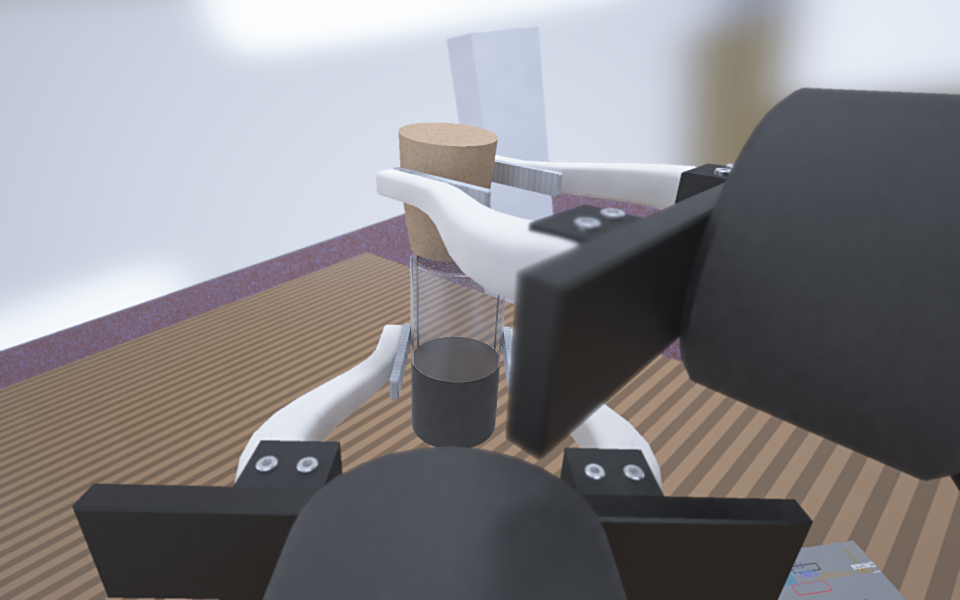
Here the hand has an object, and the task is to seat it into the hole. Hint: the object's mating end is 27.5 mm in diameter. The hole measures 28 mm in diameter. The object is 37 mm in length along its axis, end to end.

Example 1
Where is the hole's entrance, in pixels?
(459, 258)
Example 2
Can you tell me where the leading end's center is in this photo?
(442, 246)
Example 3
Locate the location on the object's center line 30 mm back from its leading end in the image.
(447, 155)
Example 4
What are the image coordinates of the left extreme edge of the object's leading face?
(410, 244)
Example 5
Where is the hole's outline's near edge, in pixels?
(459, 273)
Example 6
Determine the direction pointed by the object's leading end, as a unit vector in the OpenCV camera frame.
[-0.08, 0.85, 0.52]
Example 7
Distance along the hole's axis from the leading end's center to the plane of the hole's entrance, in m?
0.0025 m
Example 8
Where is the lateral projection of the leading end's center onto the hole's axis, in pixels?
(459, 251)
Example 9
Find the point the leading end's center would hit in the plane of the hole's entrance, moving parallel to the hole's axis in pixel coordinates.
(442, 253)
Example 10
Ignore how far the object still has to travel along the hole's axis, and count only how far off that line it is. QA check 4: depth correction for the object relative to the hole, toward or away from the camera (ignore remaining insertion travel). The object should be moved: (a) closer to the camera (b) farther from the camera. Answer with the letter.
a
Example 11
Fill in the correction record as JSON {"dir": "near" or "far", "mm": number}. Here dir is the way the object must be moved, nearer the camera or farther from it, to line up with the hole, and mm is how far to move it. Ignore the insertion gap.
{"dir": "near", "mm": 4.3}
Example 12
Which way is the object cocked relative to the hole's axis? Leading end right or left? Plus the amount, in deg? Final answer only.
left, 2°
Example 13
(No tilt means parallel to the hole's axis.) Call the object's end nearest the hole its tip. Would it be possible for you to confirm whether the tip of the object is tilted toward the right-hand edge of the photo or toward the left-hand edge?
It is tilted toward the left-hand edge.
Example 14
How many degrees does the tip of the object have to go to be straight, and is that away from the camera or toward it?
8°, toward the camera
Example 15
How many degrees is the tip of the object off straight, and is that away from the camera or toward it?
8°, away from the camera
